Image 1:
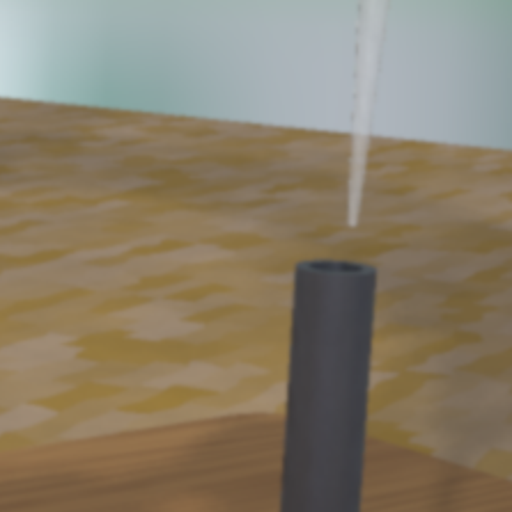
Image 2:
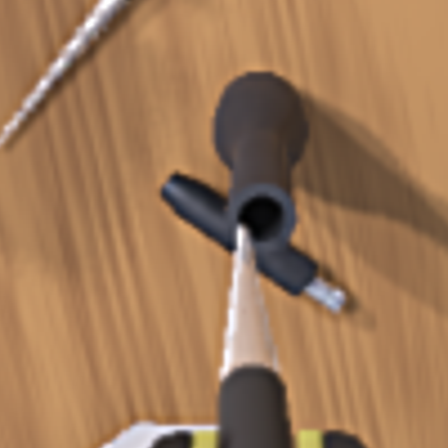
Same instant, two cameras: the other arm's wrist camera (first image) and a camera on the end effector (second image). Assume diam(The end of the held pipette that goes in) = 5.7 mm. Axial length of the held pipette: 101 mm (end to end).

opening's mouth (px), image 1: x=336, y=267
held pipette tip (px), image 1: x=352, y=225
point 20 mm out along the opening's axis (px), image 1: x=346, y=103
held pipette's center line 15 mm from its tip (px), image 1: x=364, y=101
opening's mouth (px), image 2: x=261, y=218
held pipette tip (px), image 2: x=243, y=229
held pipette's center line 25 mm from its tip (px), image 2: x=246, y=295
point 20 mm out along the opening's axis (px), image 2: x=262, y=256
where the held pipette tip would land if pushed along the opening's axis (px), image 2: x=243, y=219
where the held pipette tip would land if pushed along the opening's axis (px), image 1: x=349, y=270
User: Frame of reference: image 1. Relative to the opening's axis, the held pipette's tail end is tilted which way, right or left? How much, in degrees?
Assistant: 2 deg right
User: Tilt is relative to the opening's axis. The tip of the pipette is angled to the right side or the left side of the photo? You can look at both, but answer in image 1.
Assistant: It is angled to the left side.
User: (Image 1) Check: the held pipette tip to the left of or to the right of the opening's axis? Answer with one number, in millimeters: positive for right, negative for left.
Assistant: 2
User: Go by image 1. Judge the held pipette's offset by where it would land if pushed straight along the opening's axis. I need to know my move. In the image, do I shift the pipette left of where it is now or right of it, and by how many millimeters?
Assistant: Left of it, 2 mm
